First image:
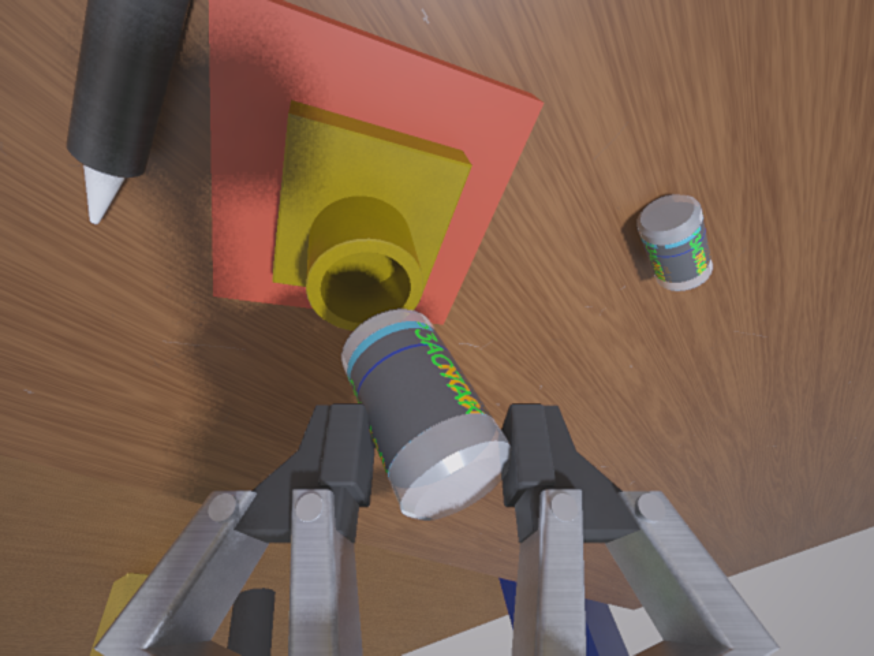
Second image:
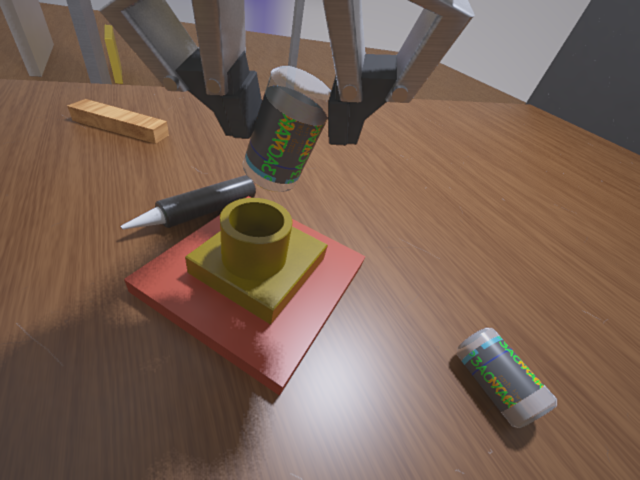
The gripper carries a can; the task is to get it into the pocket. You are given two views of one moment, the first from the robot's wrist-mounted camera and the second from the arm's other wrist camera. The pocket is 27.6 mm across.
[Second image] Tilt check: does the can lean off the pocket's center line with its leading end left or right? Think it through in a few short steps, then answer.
Leading end at [269, 175]
30 mm back along its center line: [292, 116]
If it were straight, that would be at [275, 108]
The difference has a component of 18.2 px right
At about 2.63 px/mm, that's 18.2 / 2.63 = 6.9 mm
Its back end leans asin(6.9 / 30) = 13° that way, so its leading end points left
Answer: Left

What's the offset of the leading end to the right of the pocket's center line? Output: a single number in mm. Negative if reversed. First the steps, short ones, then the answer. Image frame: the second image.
Leading end at [269, 175], pocket at [257, 218]
Gap along the axis ≈ 25.0 mm
Pushed straight in, it lands at [265, 218]
Its miss has a component of 8.0 px right
Scale that way ≈ 2.02 px/mm
Offset = 8.0 / 2.02 = 4.0 mm
Answer: +4.0

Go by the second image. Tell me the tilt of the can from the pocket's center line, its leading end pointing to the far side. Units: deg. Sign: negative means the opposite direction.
+5

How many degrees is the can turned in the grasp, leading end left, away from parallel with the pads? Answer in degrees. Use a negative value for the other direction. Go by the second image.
+25
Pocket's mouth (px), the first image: [366, 290]
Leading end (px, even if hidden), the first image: [386, 342]
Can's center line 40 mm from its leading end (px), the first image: [455, 474]
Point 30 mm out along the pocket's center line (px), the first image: [375, 362]
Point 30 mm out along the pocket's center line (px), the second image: [260, 165]
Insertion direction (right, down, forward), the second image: [-0.19, 0.72, 0.66]
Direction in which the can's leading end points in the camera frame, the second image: [-0.42, 0.62, 0.66]
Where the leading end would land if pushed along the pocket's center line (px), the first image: [378, 284]

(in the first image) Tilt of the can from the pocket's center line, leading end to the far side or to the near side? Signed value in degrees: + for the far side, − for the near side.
-1

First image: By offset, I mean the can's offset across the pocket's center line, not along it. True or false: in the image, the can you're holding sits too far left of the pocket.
False
